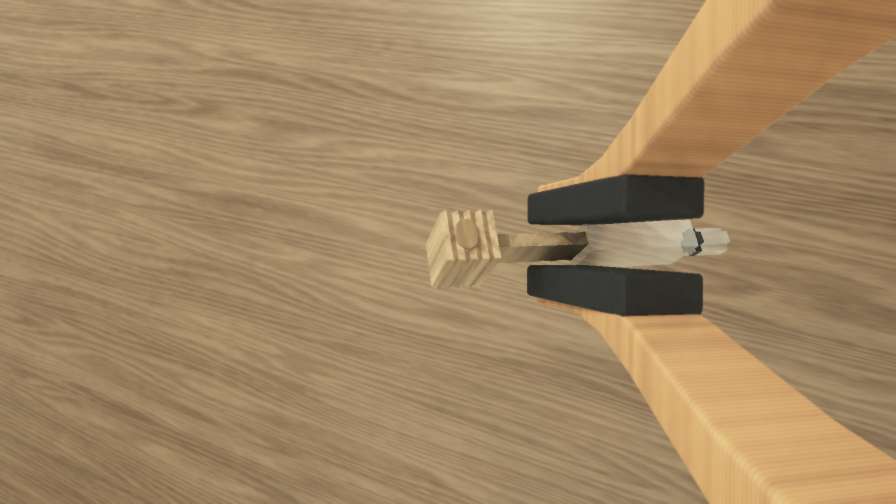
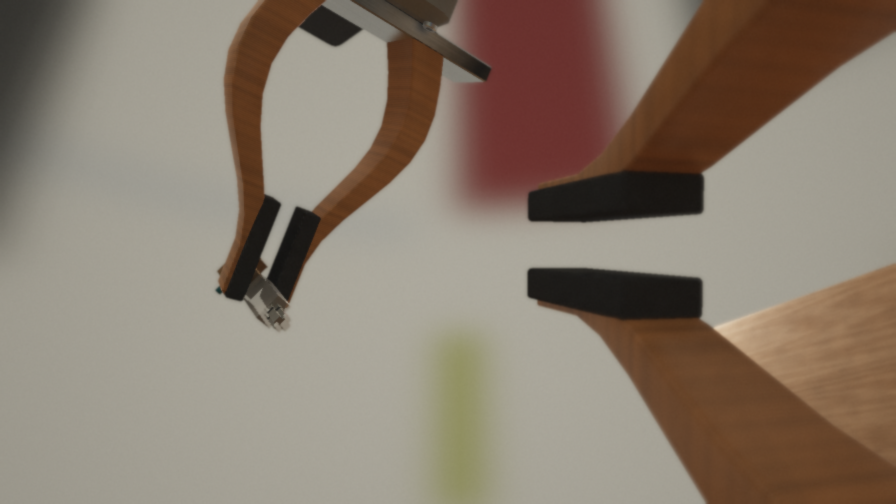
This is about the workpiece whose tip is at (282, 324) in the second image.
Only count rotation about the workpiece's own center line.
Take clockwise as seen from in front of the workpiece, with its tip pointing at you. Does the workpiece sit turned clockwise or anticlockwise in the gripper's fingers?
clockwise

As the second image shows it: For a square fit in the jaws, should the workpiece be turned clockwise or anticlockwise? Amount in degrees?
anticlockwise, 25°

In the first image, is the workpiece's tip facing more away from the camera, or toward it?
away

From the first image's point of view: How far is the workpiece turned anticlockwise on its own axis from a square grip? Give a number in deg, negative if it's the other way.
25
